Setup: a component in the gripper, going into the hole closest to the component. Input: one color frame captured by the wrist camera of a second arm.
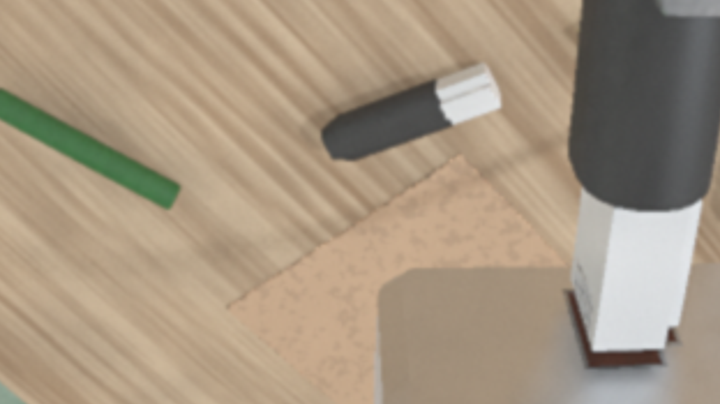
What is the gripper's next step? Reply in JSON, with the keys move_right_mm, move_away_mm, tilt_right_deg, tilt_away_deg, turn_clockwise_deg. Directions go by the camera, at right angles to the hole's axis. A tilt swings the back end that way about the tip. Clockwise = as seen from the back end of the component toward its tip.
{"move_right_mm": 0.0, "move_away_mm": 0.0, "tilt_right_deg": 0, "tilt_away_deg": 0, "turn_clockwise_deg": 0}

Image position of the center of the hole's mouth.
x=613, y=326

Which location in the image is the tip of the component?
x=615, y=313

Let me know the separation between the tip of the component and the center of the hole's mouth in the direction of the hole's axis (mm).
1.5 mm

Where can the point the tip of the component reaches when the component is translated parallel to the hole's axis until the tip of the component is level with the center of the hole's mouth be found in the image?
x=613, y=326
